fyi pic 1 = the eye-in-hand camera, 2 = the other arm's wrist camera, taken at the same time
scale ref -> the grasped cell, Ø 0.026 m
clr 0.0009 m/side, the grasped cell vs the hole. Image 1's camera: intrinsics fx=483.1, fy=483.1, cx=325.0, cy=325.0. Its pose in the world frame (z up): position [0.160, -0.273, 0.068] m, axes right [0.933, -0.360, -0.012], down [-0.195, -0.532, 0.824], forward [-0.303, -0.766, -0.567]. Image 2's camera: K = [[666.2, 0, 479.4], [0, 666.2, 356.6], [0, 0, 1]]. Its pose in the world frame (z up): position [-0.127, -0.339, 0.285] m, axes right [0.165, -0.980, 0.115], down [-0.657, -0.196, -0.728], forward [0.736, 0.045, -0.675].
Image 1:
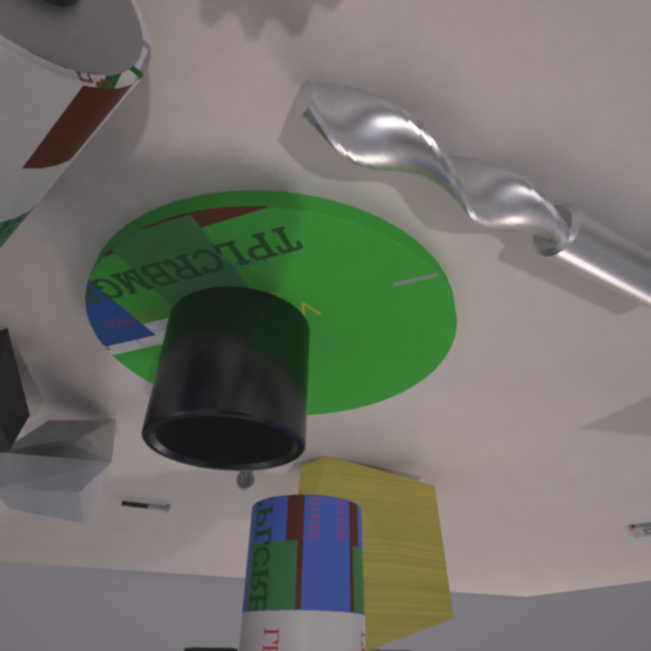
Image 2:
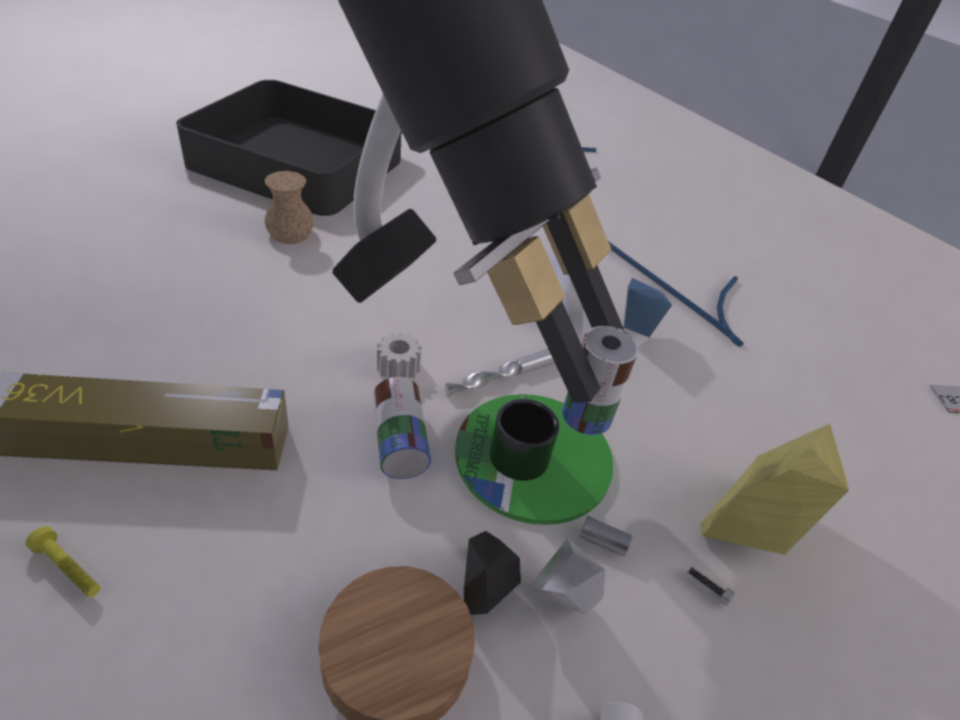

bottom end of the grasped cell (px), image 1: (307, 508)
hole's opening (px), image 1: (225, 445)
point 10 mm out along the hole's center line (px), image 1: (218, 496)
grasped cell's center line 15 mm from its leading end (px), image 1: (304, 579)
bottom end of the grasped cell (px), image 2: (586, 416)
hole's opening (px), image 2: (528, 421)
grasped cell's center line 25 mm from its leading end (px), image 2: (598, 381)
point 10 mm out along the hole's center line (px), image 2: (531, 408)
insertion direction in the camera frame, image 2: [-0.11, 0.73, 0.68]
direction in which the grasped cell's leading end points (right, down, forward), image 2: [-0.11, 0.73, 0.68]
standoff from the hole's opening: 6.0 mm
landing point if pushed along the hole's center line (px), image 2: (584, 423)
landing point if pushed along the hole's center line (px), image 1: (307, 483)
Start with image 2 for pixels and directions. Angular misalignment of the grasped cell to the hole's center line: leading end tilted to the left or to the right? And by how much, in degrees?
0°
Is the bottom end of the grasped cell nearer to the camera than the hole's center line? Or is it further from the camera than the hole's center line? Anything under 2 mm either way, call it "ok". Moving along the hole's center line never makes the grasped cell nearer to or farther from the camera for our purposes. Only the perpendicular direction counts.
further
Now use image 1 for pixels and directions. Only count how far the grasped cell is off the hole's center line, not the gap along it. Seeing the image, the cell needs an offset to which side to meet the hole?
The left
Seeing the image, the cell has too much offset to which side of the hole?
The right
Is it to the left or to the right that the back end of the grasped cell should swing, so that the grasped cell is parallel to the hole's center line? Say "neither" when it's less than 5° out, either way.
neither
